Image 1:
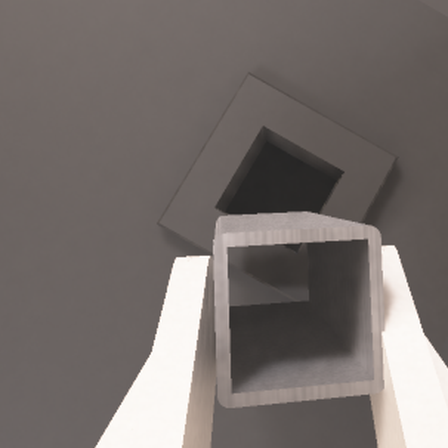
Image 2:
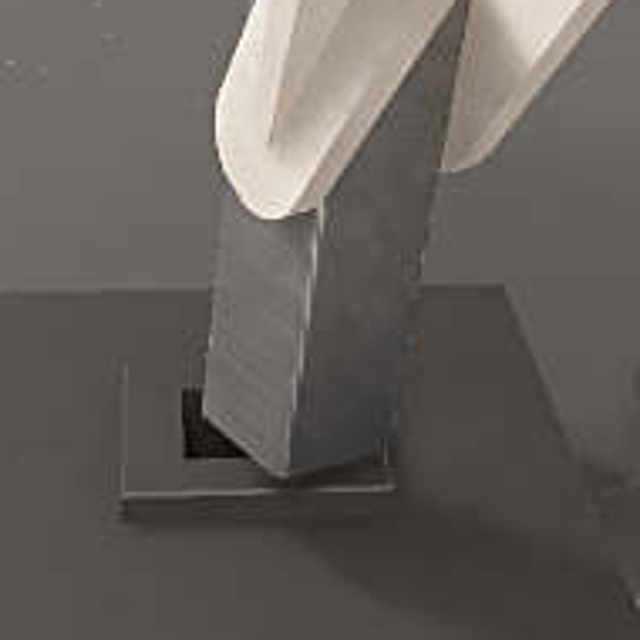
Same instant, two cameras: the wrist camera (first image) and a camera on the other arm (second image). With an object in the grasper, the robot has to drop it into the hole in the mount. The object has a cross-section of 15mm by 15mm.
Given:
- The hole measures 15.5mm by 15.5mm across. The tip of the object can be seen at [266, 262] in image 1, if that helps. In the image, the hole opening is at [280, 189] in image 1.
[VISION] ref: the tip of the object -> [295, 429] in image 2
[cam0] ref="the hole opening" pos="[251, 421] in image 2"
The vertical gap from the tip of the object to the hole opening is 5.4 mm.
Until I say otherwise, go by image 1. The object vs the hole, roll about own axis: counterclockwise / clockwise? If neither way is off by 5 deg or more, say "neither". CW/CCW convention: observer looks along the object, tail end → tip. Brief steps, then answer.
Across its tip, its midline runs from [217, 265] to [315, 259]
Matched to the hole, that would run from [224, 238] to [308, 285]
So it's rolled about 32° counterclockwise
Answer: counterclockwise

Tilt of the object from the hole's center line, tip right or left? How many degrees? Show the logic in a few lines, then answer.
Tip at [266, 262]
50 mm back along its center line: [301, 313]
If it were straight, that would be at [250, 280]
The difference has a component of 51.7 px right
At about 11.34 px/mm, that's 51.7 / 11.34 = 4.6 mm
Its tail end leans asin(4.6 / 50) = 5° that way, so its tip points left
Answer: left, 5 deg

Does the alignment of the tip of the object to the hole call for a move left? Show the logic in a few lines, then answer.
Tip at [266, 262], hole at [280, 189]
Gap along the axis ≈ 5.4 mm
Pushed straight in, it lands at [267, 261]
Its miss has a component of 11.1 px left
Scale that way ≈ 6.19 px/mm
Offset = 11.1 / 6.19 = 1.8 mm
Answer: no

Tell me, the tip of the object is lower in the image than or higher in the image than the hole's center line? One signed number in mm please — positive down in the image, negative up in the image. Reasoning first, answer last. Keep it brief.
Tip at [266, 262], hole at [280, 189]
Gap along the axis ≈ 5.4 mm
Pushed straight in, it lands at [267, 261]
Its miss has a component of 71.8 px down in the image
Scale that way ≈ 6.19 px/mm
Offset = 71.8 / 6.19 = 11.6 mm
Answer: 11.6

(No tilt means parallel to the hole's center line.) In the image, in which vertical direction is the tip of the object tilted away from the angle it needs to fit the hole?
Up

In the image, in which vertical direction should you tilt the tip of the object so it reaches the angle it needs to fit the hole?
Down

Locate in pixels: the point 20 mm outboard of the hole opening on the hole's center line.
[278, 180]

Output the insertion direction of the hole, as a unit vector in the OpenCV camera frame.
[-0.11, 0.13, 0.98]

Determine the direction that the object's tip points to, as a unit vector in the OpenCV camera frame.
[-0.20, 0.07, 0.98]

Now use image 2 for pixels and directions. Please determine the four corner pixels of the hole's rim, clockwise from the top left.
[181, 389], [314, 386], [326, 455], [183, 459]

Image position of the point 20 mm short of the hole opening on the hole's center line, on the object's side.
[252, 259]

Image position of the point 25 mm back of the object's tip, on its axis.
[327, 211]

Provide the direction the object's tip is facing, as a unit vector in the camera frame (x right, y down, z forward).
[-0.13, 0.85, 0.51]

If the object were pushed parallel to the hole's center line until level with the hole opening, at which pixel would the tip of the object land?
[294, 472]
